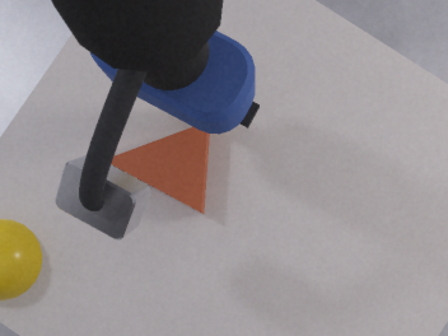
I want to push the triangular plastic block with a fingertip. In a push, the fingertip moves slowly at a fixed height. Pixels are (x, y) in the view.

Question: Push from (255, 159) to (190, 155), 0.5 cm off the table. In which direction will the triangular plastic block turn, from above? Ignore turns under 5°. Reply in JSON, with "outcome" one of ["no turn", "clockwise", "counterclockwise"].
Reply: {"outcome": "counterclockwise"}
